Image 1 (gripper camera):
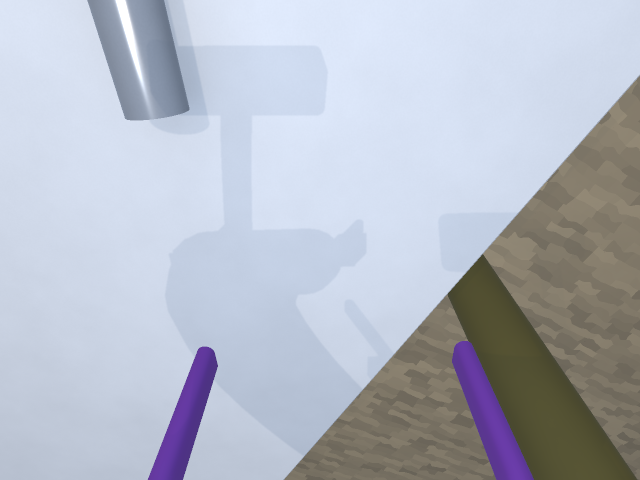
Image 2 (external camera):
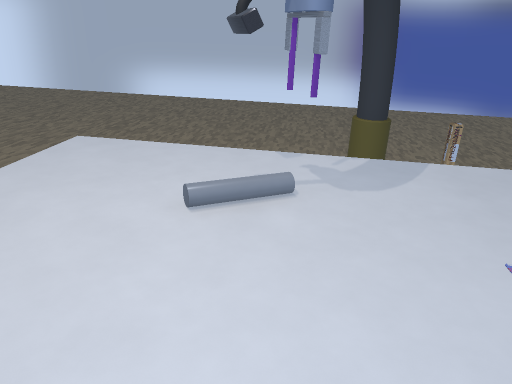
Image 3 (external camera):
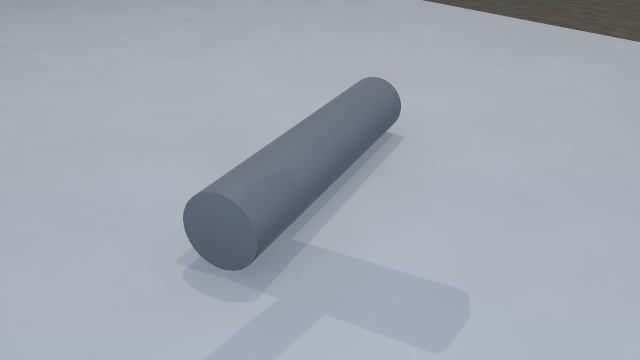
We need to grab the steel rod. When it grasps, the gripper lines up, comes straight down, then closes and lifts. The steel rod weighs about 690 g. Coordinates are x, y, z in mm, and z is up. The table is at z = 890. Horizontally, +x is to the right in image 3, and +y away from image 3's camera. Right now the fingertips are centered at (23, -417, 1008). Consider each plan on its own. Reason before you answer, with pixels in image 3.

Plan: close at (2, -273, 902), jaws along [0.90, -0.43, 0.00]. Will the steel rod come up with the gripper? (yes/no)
Open fingertips: (234, 145) and (376, 170)
Their height above the table: 12 mm
Way in: clear.
The fingers overlap it by 17 mm from their tips.
Width at the pads: 28 mm
Once gripped, the pads press on it head-on.
Weight: about 690 g
Center of mass: (315, 153), 1 mm horizontally from the middle of where it's gripped
The pads can hold that.
Answer: yes

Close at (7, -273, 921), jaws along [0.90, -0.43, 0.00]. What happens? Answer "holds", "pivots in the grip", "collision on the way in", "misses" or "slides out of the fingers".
Open fingertips: (243, 103) and (392, 125)
Their height above the table: 31 mm
Way in: clear.
Between the pads: nothing. They close 2 mm short of it.
Answer: misses
